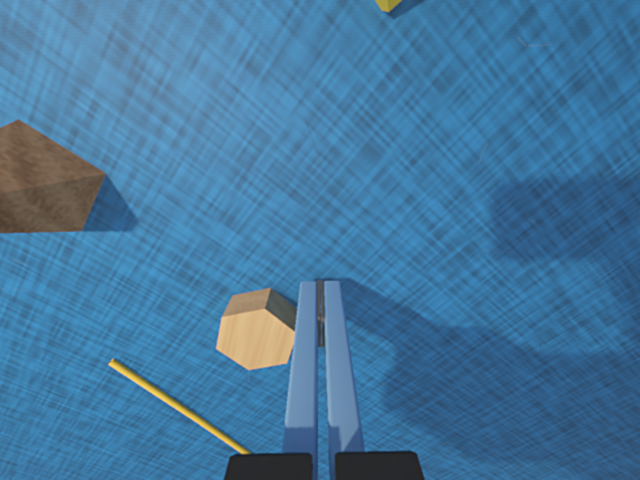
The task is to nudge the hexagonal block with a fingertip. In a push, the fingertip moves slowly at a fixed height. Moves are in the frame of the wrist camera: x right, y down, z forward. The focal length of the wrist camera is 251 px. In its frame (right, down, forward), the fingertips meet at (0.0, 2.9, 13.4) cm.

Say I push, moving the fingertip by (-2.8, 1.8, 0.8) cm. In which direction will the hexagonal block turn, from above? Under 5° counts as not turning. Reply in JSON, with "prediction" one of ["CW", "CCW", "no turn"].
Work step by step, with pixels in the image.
The push goes from (320, 293) to (271, 321).
In the image, it goes mostly left.
The center of mass is at (259, 329).
The push's line passes through the center of mass.
Pushing left, through the center of mass, slides it with almost no turn.
Answer: {"prediction": "no turn"}
